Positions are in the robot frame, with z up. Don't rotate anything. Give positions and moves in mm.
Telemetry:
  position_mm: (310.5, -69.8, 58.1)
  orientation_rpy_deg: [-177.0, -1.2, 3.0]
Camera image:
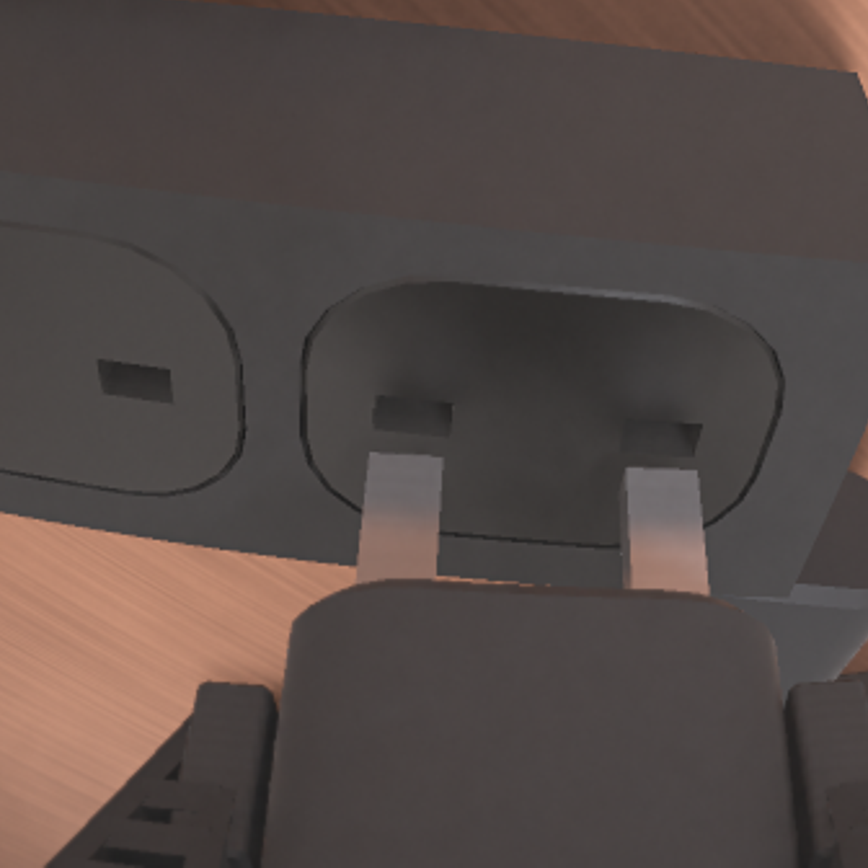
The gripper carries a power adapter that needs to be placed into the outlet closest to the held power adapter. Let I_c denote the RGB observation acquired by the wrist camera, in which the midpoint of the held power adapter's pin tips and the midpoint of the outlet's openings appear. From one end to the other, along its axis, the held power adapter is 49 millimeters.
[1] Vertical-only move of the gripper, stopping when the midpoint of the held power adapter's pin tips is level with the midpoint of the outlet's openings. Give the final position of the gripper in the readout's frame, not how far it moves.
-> (310.5, -69.8, 54.8)
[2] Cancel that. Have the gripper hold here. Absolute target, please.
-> (310.5, -69.8, 58.1)
